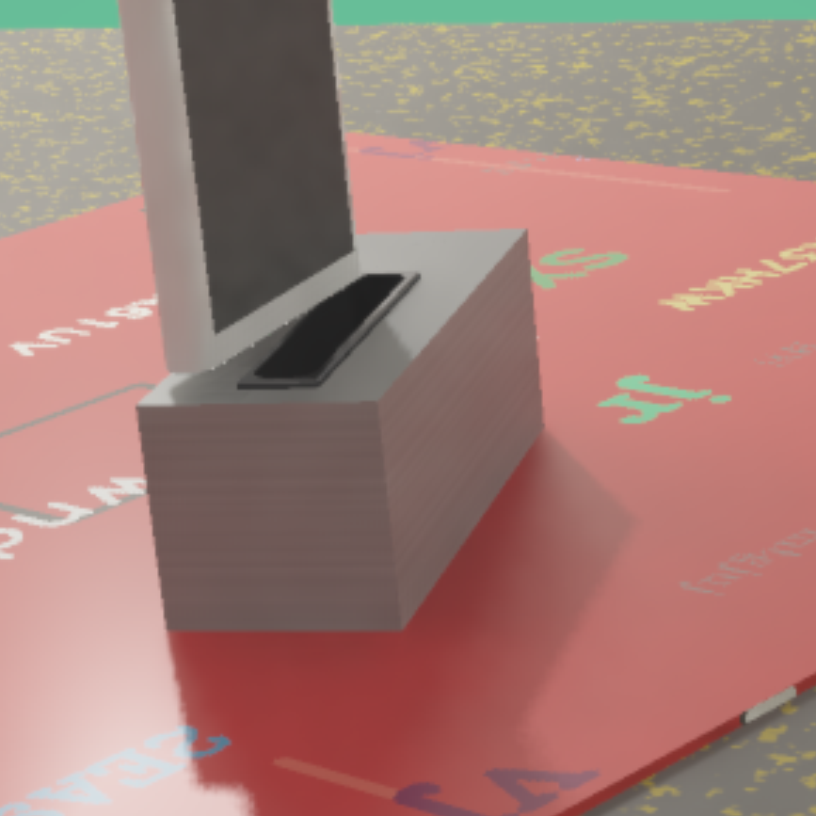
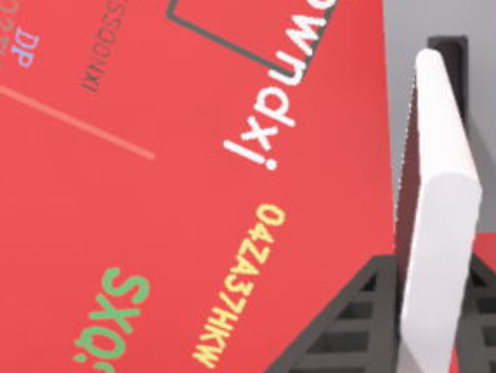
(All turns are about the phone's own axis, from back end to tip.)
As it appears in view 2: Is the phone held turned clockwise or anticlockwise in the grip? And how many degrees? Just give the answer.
10 deg clockwise
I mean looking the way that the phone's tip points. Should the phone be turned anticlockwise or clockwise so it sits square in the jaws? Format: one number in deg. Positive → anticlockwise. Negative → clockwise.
10
